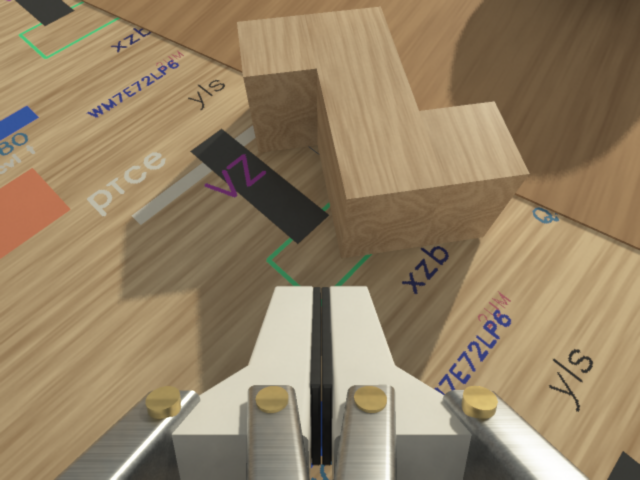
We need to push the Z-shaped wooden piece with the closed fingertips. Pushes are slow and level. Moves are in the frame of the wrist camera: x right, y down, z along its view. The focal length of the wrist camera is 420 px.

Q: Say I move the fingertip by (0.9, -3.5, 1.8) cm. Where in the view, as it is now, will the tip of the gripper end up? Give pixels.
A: (352, 177)

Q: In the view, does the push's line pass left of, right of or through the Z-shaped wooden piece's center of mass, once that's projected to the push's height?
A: Through it

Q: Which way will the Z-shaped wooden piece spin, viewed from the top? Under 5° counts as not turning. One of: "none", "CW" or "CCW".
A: none
